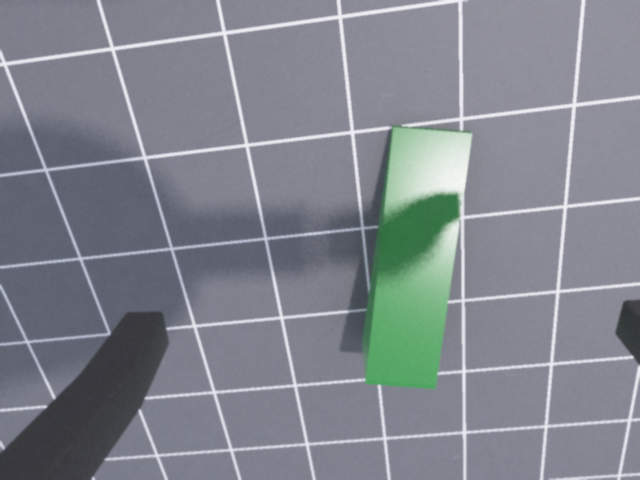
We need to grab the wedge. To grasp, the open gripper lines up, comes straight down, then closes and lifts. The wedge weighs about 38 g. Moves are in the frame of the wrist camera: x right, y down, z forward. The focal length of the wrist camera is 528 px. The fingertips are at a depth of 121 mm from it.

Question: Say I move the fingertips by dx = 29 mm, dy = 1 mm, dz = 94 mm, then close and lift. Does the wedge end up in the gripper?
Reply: Yes.

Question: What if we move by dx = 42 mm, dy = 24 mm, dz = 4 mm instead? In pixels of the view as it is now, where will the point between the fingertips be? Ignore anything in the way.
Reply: (562, 423)

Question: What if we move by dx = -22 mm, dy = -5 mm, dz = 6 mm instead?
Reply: (292, 298)
